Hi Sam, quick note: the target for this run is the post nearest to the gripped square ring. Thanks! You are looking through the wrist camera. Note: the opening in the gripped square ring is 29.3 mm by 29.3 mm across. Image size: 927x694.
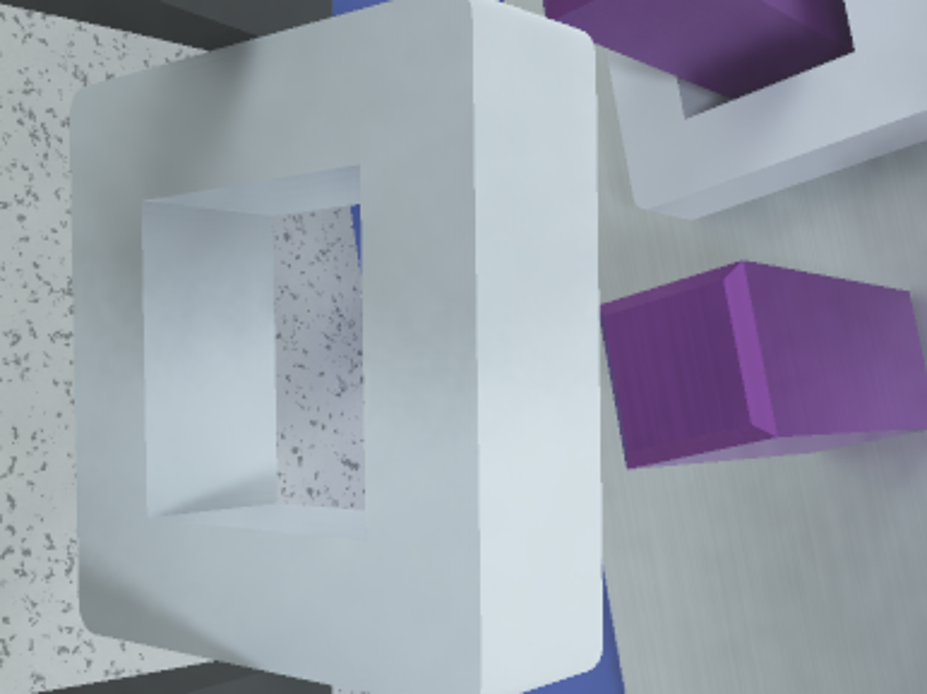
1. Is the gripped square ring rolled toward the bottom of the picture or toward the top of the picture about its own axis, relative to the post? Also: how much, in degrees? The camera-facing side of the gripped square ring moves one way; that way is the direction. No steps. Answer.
12° down
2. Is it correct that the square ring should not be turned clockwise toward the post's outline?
Yes
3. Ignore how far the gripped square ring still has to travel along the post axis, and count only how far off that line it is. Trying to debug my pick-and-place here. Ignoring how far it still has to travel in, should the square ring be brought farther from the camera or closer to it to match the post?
Closer
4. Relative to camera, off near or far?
Far
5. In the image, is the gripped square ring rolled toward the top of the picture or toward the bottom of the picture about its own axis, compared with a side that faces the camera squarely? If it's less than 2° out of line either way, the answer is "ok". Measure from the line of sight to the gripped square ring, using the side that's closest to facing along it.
ok
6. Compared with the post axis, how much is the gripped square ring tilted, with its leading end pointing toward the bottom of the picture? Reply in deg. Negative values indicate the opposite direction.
-1
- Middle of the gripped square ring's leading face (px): (374, 357)
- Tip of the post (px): (674, 367)
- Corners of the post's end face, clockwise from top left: (603, 316), (723, 279), (751, 424), (628, 451)
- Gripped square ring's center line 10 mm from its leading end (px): (291, 356)
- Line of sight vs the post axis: 31°
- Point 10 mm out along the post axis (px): (629, 366)
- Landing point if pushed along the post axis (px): (626, 366)
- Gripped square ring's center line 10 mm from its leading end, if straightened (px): (294, 354)
